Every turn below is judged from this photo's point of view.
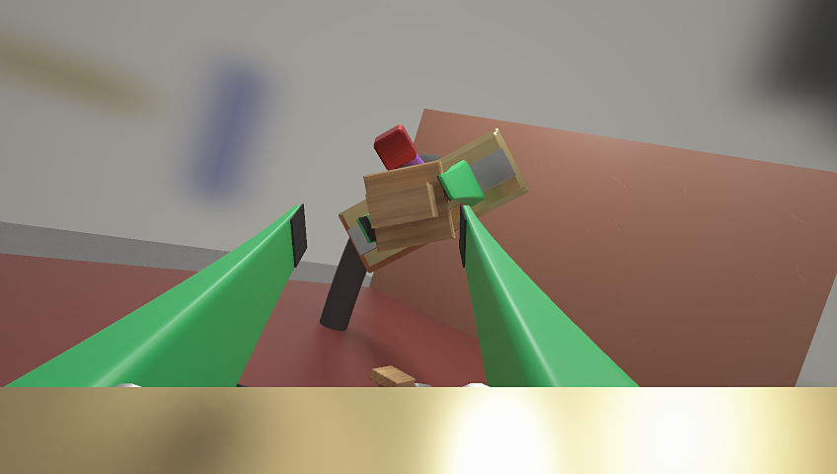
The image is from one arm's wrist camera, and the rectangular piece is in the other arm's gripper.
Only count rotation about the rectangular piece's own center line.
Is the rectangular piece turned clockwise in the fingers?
Yes
